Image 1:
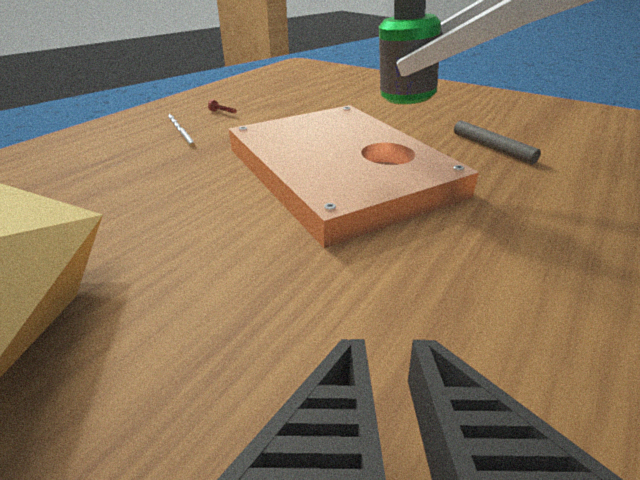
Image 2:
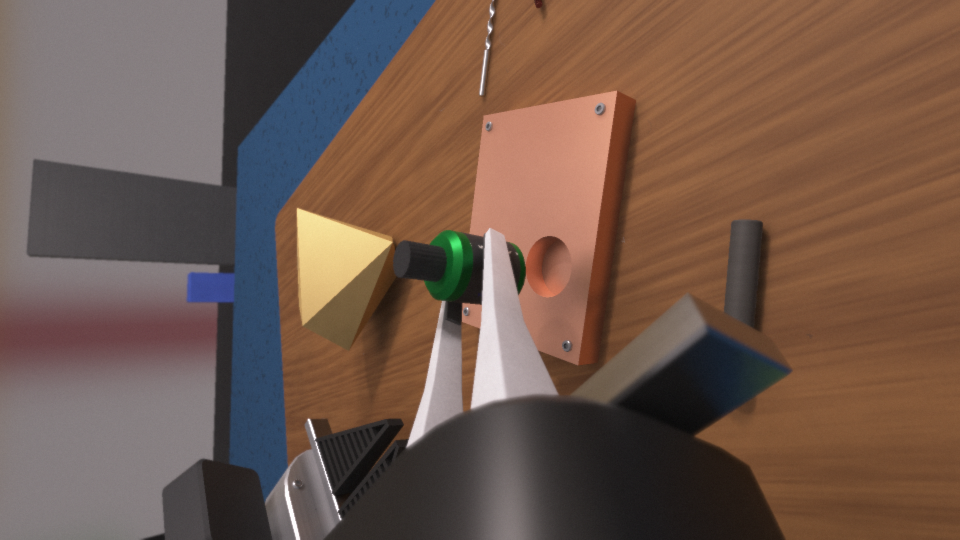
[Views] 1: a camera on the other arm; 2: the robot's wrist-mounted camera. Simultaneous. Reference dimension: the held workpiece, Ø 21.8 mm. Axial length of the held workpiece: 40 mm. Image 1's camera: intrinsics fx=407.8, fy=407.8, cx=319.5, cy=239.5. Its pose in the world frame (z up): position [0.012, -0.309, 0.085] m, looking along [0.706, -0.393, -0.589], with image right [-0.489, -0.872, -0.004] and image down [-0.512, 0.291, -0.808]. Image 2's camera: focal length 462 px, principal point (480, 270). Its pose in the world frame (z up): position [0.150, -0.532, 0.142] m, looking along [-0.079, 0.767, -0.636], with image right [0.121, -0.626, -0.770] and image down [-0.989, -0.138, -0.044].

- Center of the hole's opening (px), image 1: (388, 153)
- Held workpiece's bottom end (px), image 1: (408, 97)
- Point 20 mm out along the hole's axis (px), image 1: (392, 106)
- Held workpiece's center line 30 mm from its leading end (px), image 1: (409, 11)
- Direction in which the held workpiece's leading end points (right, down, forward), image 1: [0.11, 0.82, 0.57]
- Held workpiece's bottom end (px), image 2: (508, 274)
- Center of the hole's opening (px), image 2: (547, 266)
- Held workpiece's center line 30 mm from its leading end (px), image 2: (431, 263)
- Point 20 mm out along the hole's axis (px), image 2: (508, 263)
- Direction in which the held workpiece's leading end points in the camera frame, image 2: [0.81, 0.12, 0.58]
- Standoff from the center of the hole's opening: 24 mm
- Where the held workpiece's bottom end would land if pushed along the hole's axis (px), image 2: (555, 277)
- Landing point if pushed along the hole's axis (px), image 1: (401, 153)
